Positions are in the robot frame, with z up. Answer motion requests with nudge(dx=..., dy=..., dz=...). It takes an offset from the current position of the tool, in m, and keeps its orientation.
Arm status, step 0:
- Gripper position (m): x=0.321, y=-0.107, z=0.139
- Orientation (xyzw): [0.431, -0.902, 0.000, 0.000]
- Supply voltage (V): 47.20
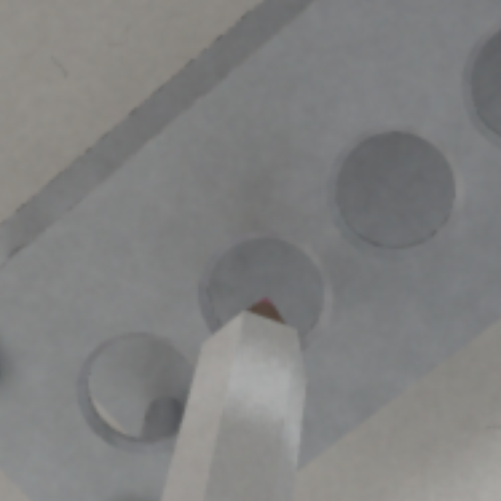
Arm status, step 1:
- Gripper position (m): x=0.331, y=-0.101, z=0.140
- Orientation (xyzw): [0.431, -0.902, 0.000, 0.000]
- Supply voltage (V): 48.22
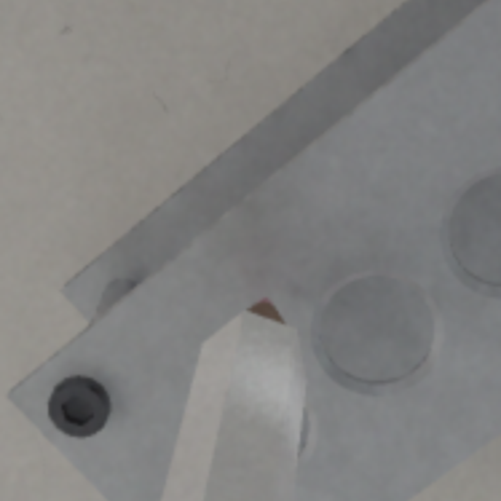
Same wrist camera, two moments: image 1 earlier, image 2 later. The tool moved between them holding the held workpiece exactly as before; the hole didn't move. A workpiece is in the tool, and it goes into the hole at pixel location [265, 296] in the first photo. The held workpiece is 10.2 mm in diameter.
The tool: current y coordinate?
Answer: -0.101 m
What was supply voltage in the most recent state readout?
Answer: 48.22 V
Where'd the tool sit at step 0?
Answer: x=0.321, y=-0.107, z=0.139
